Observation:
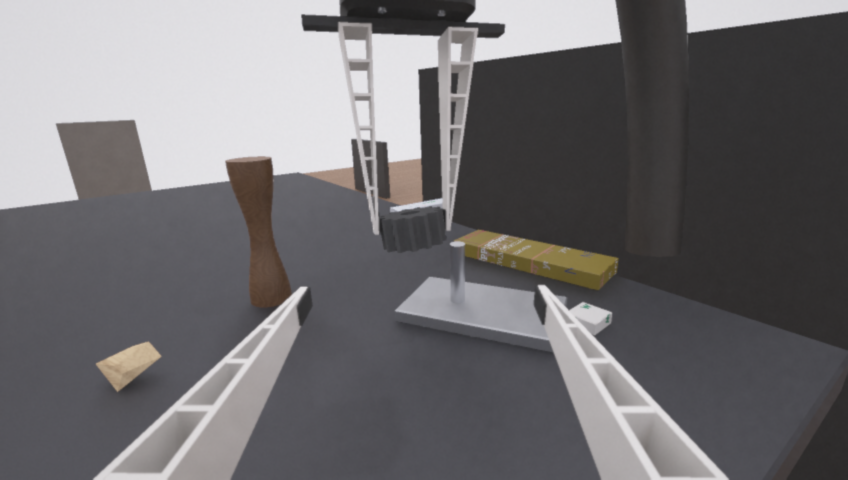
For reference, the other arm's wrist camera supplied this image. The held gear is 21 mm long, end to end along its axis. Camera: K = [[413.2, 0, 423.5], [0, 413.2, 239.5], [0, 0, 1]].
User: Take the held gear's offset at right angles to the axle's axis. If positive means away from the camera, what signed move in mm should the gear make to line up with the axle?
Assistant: +11.6 mm
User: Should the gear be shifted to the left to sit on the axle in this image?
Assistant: No
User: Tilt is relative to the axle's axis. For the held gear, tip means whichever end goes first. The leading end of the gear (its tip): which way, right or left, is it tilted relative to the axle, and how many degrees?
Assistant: Right, 7.1°
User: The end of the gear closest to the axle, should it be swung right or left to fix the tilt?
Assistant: It should be swung left.
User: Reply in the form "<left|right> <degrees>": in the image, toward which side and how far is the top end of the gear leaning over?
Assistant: left 7.1
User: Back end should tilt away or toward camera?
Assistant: toward
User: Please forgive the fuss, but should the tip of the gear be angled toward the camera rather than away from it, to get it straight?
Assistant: No
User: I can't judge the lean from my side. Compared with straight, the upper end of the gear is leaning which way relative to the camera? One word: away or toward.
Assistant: away
